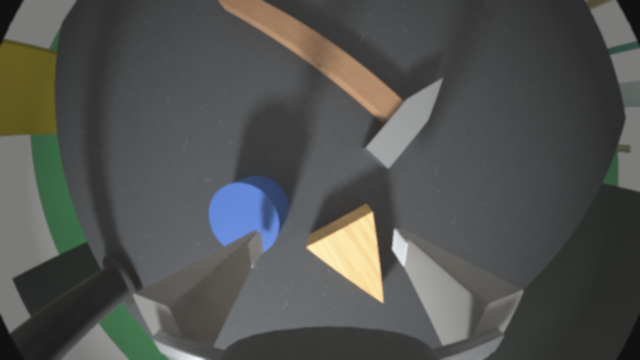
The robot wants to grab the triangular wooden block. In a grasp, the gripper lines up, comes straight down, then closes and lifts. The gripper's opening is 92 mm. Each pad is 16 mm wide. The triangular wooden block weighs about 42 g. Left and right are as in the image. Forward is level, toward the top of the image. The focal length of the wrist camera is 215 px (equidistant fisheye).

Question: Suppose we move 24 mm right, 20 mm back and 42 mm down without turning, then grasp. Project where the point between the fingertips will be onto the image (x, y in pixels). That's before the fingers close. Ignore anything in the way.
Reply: [353, 242]

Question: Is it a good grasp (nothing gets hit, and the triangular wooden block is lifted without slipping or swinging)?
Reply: Yes.
